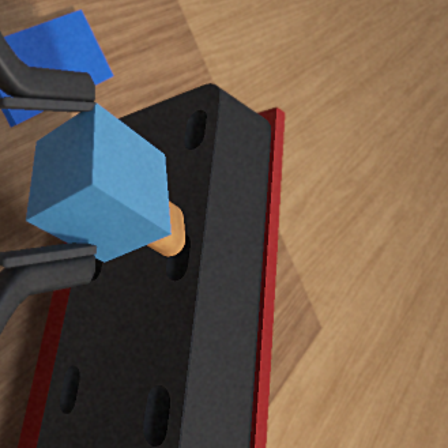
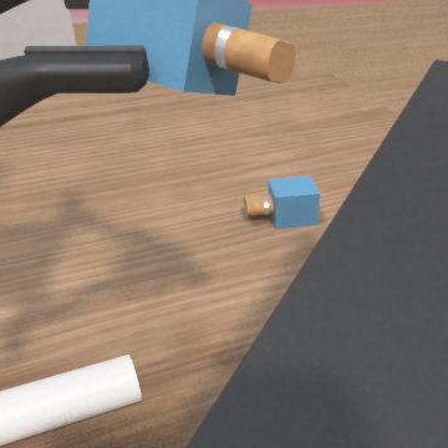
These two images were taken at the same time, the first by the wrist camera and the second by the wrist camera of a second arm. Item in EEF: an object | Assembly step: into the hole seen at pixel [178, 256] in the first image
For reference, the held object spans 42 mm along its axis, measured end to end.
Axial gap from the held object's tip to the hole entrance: 25 mm
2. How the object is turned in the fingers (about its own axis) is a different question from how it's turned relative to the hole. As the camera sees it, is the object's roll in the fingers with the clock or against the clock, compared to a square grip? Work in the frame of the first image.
against the clock
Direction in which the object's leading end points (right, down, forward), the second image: [0.90, 0.35, -0.25]
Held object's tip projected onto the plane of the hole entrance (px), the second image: (395, 78)
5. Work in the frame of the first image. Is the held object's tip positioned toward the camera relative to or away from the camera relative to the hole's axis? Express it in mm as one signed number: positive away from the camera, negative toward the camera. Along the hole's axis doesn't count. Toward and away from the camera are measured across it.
-21
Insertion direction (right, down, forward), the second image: [0.94, 0.23, -0.25]
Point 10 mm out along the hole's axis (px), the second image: (343, 164)
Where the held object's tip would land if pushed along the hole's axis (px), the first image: (230, 258)
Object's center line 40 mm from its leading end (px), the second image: (130, 21)
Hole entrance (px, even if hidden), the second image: (384, 171)
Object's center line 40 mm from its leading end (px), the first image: (67, 164)
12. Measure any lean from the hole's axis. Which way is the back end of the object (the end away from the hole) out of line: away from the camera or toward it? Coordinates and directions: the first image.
Toward it
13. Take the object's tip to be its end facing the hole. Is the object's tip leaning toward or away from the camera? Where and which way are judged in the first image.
It's leaning away from the camera.
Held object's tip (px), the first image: (172, 231)
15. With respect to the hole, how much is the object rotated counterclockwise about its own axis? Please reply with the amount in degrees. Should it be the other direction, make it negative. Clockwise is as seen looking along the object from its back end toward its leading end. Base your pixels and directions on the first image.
18
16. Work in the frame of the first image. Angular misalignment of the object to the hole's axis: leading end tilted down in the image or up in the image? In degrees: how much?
Down, 6 deg
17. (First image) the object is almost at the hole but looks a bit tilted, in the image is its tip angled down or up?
its tip is angled down.
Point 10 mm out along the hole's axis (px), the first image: (156, 247)
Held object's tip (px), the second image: (282, 62)
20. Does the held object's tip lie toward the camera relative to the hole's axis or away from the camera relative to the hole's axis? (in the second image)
Toward
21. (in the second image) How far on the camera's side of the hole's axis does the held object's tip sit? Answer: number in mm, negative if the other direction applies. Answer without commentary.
9
